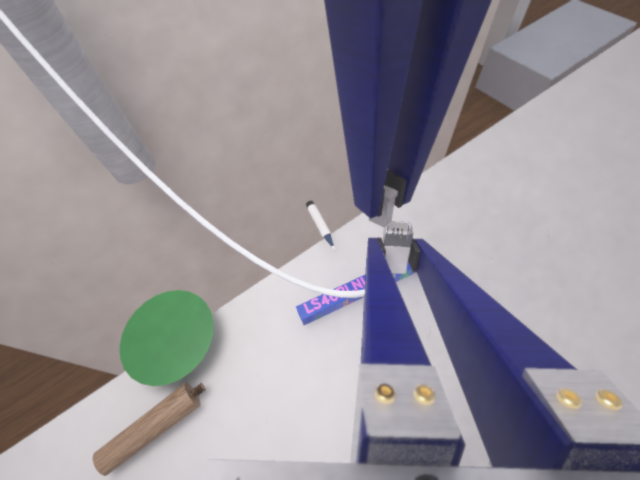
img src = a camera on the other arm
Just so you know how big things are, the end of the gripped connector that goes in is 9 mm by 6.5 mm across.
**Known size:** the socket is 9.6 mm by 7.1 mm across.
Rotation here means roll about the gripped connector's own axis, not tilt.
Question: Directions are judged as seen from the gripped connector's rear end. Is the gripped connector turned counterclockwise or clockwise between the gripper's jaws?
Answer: counterclockwise
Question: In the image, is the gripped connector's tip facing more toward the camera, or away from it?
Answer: away
